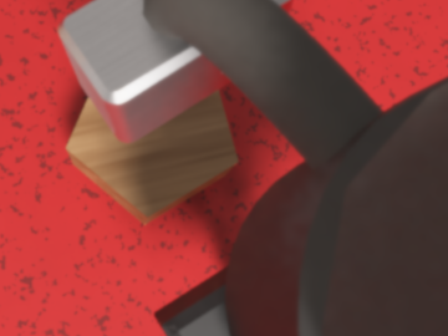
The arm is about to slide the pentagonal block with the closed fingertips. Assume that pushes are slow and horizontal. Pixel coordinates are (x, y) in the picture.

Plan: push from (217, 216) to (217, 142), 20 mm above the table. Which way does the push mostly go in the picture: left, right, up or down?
up

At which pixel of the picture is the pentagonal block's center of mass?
(152, 138)

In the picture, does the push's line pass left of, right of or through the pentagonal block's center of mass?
Right of it

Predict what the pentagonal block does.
It slides, and turns counterclockwise by about 25° (seen from above).
